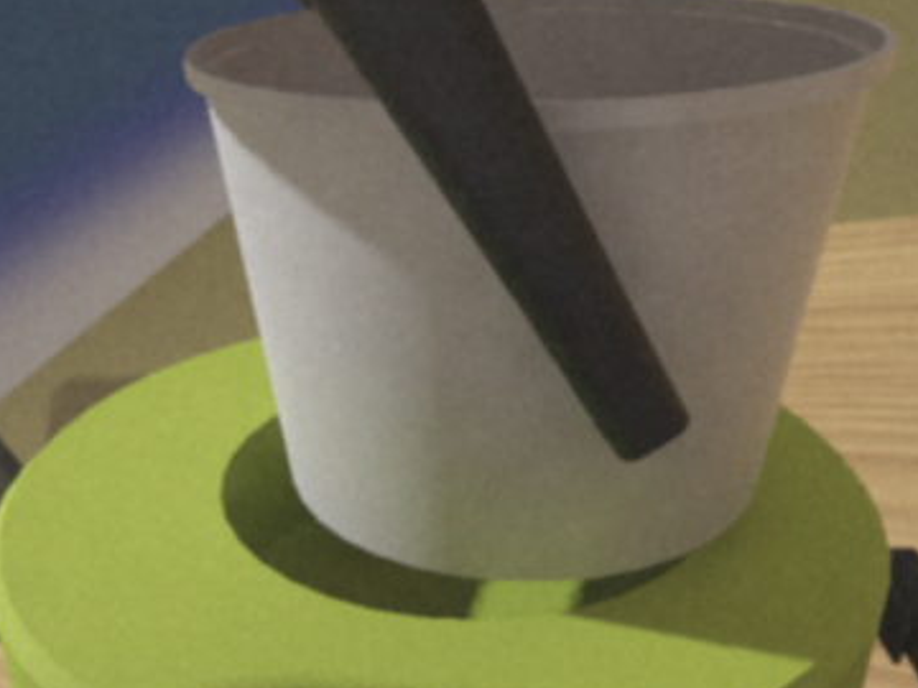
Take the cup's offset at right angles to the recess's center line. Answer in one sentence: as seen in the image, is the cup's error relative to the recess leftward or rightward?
Its error is rightward.
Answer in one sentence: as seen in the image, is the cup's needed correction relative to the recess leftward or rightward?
Its needed correction is leftward.
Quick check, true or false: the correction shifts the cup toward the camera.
True
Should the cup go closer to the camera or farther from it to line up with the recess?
Closer
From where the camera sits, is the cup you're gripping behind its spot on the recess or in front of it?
Behind
